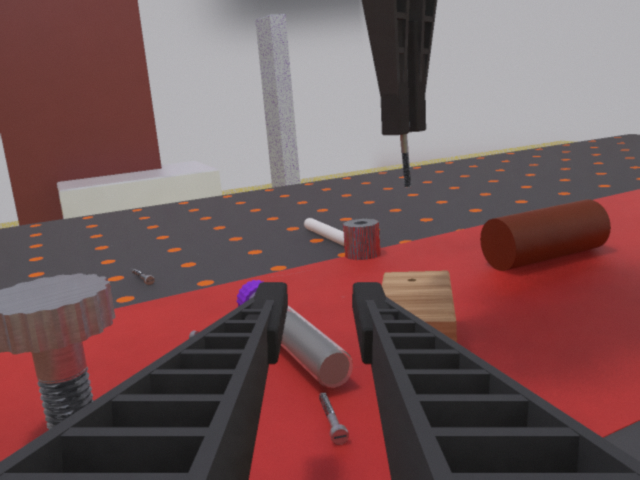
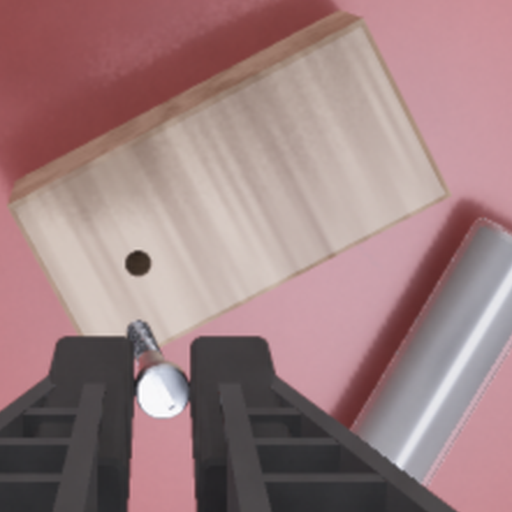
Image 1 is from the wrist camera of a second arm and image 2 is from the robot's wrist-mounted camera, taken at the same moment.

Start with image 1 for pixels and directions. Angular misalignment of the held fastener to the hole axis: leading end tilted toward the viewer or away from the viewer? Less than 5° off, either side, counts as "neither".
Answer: neither
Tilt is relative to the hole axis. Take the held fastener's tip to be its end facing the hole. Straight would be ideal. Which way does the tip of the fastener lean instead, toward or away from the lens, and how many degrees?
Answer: Away from the lens, 4°
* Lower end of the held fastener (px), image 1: (408, 186)
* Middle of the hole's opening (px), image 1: (411, 280)
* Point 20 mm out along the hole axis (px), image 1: (409, 233)
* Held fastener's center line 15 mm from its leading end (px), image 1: (404, 149)
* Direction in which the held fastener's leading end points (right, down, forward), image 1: [0.13, 0.94, 0.31]
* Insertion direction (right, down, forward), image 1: [0.08, 0.96, 0.25]
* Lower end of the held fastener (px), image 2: (138, 332)
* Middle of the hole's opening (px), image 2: (138, 263)
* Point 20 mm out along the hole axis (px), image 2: (141, 294)
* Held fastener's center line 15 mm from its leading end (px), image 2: (152, 365)
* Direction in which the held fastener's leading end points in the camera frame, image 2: [-0.11, -0.17, 0.98]
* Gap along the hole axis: 39 mm
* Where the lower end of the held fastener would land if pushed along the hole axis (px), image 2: (133, 265)
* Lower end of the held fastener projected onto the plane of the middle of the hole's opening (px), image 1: (412, 279)
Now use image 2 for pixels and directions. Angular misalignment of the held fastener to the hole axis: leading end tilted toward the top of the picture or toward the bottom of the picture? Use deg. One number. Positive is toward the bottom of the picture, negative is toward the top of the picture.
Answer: 0
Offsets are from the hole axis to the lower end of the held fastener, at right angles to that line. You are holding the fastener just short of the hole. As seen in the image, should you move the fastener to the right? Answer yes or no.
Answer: Yes
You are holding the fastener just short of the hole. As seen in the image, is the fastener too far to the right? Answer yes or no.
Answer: No
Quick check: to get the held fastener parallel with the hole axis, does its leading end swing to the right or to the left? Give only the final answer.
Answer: Right
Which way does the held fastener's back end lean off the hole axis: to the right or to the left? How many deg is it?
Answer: 5° right
